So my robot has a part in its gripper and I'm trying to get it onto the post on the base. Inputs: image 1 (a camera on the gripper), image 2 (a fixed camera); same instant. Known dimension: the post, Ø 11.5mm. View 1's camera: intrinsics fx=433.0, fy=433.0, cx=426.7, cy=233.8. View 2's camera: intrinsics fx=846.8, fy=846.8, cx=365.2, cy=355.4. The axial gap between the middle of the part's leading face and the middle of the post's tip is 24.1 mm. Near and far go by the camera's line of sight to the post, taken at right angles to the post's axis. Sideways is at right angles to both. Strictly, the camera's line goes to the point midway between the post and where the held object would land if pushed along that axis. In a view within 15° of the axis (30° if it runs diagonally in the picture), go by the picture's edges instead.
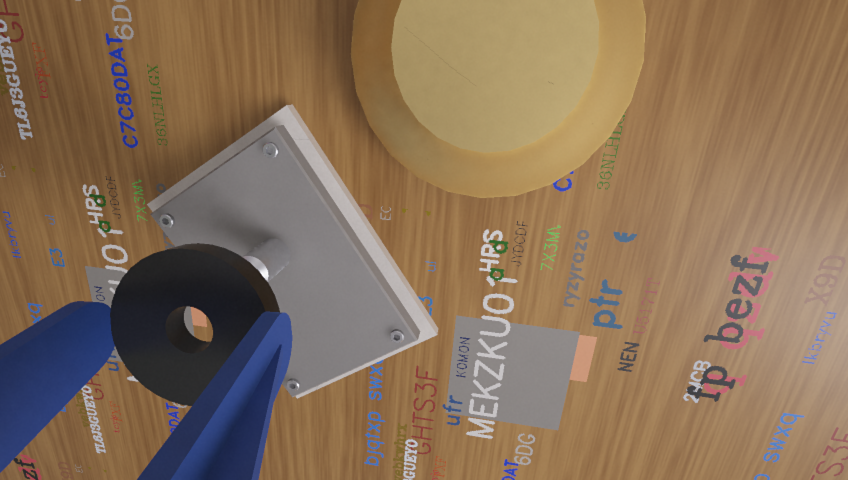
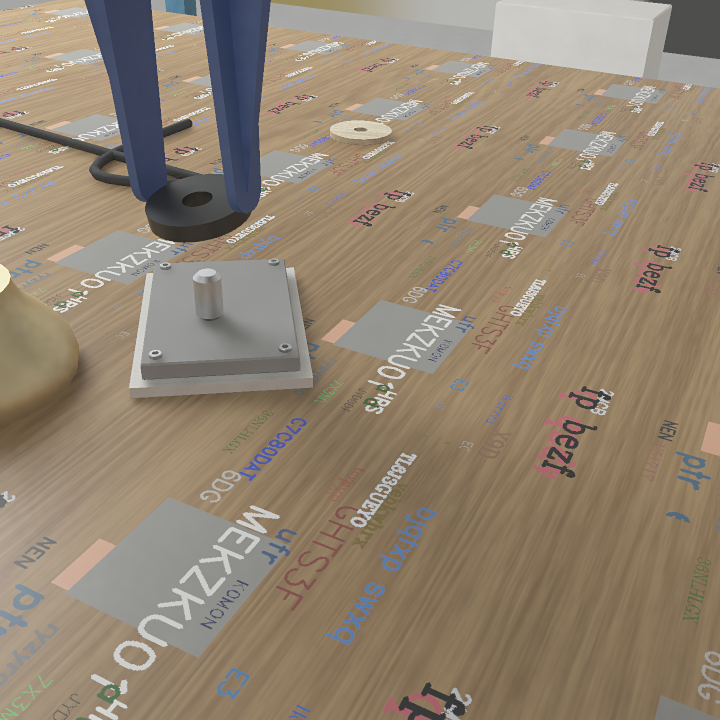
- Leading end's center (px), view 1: [206, 319]
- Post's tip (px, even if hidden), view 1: [247, 275]
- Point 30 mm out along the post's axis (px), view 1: [184, 325]
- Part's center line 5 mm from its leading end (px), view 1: [194, 326]
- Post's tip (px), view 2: [206, 272]
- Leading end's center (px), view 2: [201, 215]
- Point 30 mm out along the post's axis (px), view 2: [201, 203]
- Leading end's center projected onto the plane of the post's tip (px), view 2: [205, 270]
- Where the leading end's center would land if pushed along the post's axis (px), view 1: [253, 280]
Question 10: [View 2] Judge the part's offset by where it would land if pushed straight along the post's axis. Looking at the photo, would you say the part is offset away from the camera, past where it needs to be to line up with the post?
Yes
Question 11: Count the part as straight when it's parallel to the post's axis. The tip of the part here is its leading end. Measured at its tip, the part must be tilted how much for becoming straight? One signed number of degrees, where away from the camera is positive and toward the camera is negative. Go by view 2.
-6°
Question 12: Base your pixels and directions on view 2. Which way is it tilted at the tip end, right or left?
right
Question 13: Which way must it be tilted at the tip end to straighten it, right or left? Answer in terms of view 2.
left
